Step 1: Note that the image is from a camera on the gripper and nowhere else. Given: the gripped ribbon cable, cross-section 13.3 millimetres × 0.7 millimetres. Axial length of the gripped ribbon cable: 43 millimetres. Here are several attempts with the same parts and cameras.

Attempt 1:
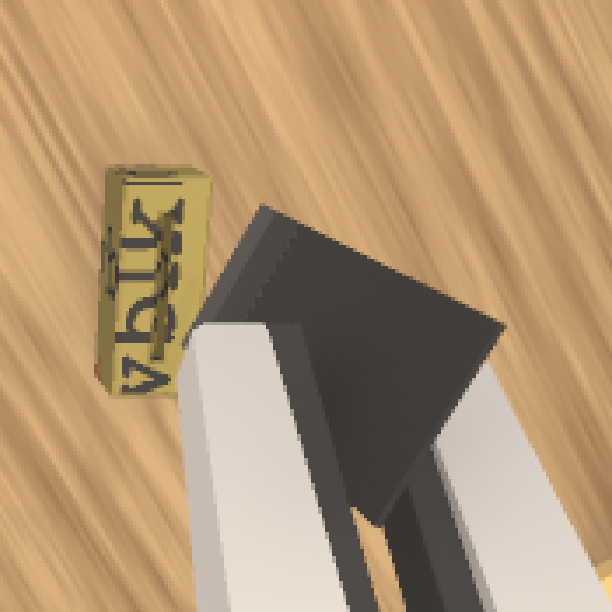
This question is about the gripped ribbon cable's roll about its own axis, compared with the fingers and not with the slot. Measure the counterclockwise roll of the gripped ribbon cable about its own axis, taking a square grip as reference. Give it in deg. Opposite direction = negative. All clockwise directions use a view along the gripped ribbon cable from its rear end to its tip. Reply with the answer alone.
-26
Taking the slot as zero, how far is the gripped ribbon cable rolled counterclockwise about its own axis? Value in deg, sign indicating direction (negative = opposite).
-26
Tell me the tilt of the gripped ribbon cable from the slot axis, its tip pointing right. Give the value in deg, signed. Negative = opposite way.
0
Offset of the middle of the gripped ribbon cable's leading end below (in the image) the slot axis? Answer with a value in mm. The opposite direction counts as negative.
-4.0
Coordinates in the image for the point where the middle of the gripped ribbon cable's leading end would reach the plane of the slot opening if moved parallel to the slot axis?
[182, 247]
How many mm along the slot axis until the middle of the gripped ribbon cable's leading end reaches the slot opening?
13.6 mm

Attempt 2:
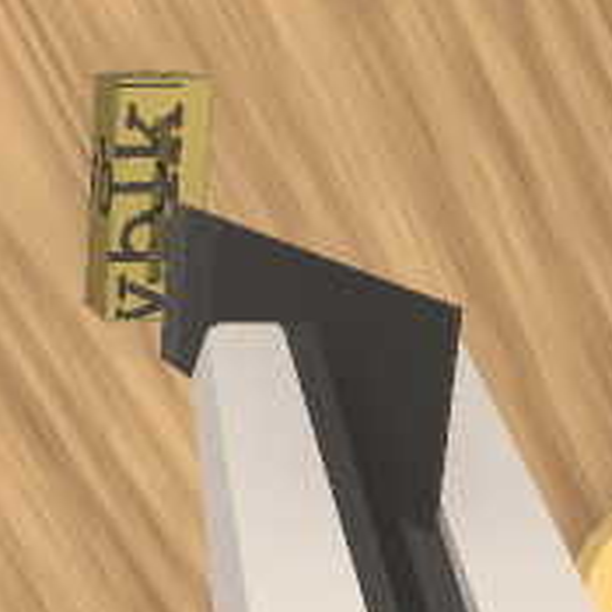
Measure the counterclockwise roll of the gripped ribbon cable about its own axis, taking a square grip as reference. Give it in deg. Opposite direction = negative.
0
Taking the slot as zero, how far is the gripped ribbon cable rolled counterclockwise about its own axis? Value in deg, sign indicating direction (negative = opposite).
0
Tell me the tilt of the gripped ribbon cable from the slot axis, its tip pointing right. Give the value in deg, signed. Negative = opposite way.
-5
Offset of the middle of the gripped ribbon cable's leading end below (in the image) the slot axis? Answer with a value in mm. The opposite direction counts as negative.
5.8
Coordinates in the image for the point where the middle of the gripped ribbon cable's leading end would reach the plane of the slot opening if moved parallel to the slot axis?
[156, 271]
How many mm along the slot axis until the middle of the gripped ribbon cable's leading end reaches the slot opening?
3.9 mm

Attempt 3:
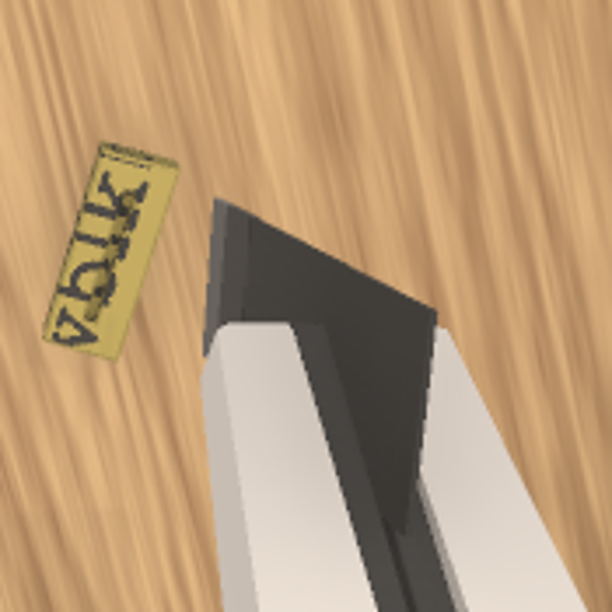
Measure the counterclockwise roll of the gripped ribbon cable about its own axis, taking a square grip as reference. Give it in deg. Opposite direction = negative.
0
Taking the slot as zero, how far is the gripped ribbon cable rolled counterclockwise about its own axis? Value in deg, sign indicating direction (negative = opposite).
14
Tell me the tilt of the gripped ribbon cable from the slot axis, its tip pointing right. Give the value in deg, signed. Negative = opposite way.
-11
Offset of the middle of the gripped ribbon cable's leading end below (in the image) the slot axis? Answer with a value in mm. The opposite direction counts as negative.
-4.0
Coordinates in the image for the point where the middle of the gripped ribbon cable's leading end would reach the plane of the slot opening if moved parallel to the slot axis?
[189, 221]
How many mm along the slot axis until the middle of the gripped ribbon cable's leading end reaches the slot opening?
Unclear when looking along the axis: roughly 17 to 35 mm. A side view would settle it.

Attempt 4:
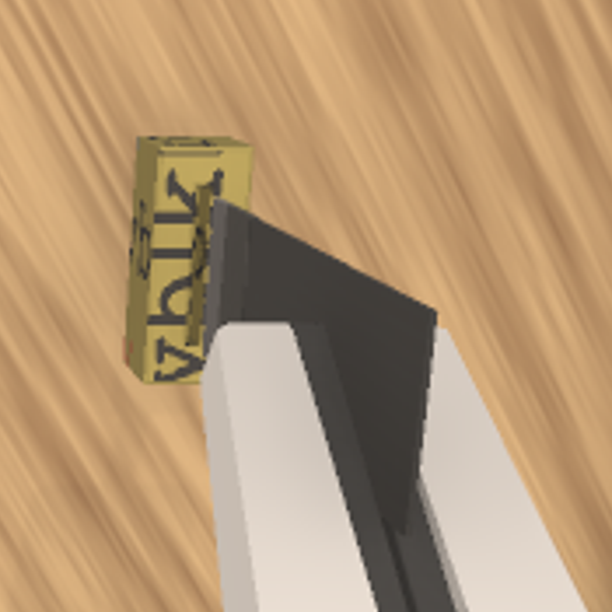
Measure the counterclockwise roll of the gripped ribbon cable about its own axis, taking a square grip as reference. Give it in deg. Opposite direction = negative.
0
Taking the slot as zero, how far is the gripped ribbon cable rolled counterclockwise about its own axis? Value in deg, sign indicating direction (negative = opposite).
0
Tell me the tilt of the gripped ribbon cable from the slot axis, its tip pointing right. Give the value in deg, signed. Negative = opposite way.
0
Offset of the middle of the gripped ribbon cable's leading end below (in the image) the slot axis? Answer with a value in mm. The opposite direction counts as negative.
0.0
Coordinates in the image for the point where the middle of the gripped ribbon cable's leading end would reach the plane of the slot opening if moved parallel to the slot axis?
[199, 268]
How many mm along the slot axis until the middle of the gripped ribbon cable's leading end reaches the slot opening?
3.9 mm

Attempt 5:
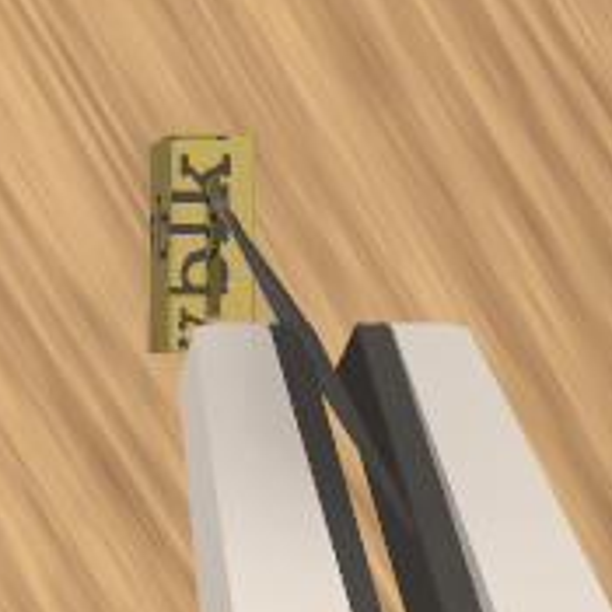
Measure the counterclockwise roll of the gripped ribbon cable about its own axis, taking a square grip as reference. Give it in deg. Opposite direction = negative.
30
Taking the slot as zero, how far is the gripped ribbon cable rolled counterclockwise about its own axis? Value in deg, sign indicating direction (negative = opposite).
29
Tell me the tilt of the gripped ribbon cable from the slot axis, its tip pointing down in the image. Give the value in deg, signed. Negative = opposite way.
-13
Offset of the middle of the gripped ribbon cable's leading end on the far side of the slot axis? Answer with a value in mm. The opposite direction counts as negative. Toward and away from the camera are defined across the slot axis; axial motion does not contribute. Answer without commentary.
-2.5
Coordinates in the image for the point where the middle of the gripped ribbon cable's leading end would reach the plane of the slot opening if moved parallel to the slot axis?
[194, 279]
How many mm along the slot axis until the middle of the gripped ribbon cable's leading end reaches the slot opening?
18.1 mm
